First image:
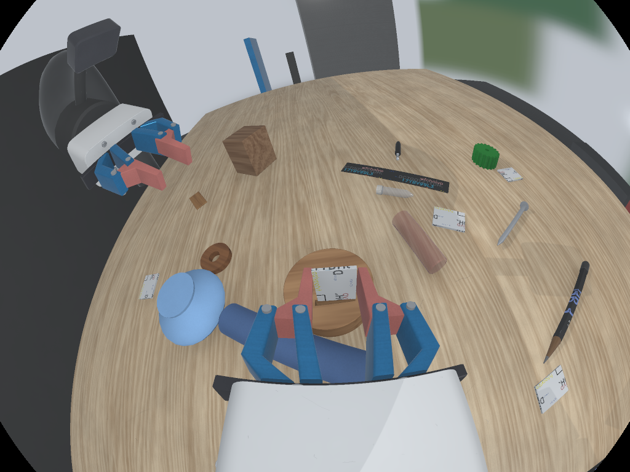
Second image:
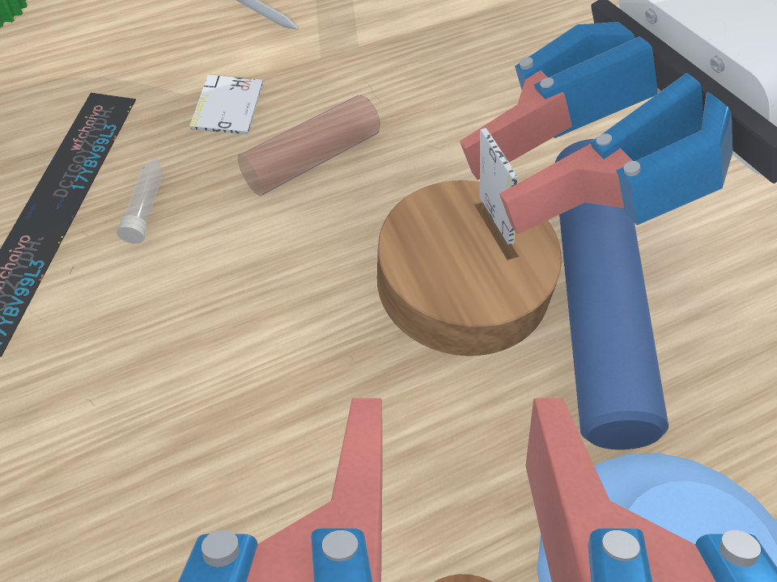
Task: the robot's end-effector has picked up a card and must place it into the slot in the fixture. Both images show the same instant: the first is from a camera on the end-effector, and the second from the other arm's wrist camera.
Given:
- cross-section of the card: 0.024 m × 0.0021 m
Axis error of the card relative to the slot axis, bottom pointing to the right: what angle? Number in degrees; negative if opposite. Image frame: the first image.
-6
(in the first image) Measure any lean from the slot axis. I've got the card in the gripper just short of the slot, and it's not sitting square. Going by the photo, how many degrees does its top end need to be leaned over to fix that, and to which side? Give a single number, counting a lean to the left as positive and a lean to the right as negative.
6°
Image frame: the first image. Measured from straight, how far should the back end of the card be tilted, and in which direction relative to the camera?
5°, toward the camera
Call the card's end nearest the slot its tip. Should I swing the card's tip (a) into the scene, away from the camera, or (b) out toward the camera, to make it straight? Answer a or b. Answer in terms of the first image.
a
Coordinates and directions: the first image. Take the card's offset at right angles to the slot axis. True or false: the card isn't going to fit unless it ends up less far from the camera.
False
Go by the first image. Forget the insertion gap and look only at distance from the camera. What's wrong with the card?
Too close to the camera.
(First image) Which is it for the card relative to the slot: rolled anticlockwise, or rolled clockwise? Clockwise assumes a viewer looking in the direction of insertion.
clockwise
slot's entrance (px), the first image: (334, 300)
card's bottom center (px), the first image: (336, 298)
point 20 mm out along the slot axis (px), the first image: (330, 286)
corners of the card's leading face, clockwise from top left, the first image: (317, 298), (355, 296), (355, 299), (317, 301)
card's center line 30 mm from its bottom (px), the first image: (334, 270)
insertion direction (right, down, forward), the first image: [0.20, 0.63, 0.75]
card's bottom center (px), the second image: (496, 220)
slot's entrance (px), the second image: (495, 229)
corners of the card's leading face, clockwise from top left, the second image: (479, 198), (485, 196), (514, 243), (508, 245)
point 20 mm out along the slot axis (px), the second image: (504, 190)
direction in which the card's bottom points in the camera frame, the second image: [0.09, 0.59, 0.80]
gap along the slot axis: 2.9 mm
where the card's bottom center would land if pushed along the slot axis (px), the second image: (495, 225)
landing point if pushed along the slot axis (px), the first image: (337, 300)
